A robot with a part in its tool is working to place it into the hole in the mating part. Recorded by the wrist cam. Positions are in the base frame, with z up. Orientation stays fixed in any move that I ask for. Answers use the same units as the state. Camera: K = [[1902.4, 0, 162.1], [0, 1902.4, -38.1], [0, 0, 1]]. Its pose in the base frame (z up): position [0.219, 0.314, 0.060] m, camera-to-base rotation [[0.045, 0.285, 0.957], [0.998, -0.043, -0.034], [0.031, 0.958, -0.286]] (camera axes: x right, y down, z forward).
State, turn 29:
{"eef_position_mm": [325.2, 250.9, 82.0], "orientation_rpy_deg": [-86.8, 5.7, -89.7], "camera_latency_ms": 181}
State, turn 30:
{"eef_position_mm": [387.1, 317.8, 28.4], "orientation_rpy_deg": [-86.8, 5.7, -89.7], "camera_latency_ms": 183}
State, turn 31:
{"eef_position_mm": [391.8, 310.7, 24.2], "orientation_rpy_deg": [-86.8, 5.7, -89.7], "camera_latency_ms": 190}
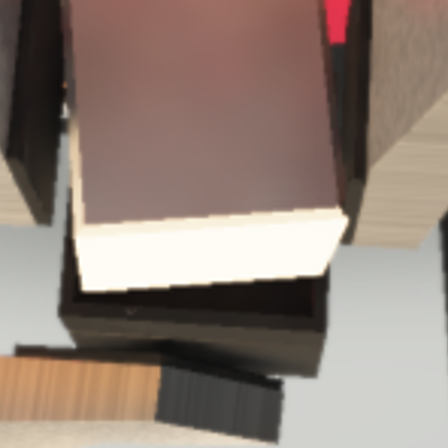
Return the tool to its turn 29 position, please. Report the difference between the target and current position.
[-66.6, -59.8, 57.8]

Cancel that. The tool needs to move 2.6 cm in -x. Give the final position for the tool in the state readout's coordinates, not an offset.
[365.8, 310.7, 24.2]

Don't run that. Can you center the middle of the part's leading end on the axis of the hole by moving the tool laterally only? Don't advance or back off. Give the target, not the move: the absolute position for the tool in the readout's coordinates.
[391.8, 311.1, 24.3]
